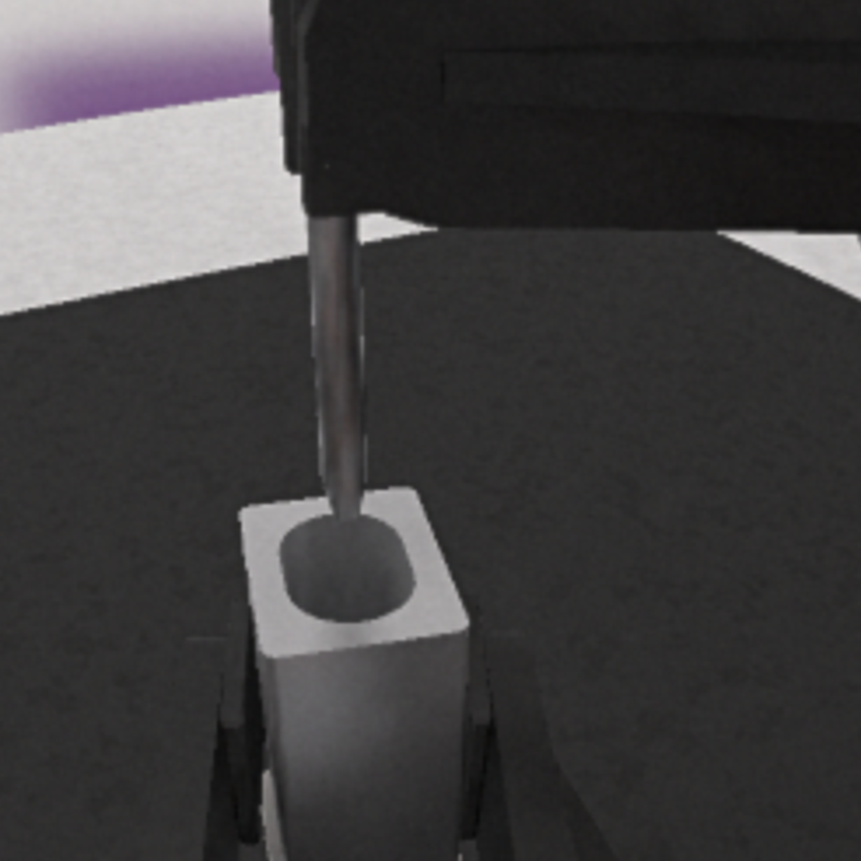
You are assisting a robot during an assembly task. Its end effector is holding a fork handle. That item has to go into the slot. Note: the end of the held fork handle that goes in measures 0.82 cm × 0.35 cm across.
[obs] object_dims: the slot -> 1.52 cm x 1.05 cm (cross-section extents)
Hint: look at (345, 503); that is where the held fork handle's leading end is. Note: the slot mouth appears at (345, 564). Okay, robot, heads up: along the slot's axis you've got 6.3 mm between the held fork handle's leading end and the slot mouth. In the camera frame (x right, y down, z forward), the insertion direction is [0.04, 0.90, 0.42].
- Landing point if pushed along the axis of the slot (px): (348, 566)
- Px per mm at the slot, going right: 12.1
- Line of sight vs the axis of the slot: 53°
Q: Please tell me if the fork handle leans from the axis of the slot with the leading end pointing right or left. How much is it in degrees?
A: 0°
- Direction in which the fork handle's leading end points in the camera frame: [0.04, 0.90, 0.42]
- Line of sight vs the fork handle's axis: 56°
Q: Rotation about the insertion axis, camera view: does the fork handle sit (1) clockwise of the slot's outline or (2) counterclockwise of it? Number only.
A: 1
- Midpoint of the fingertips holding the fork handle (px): (286, 56)
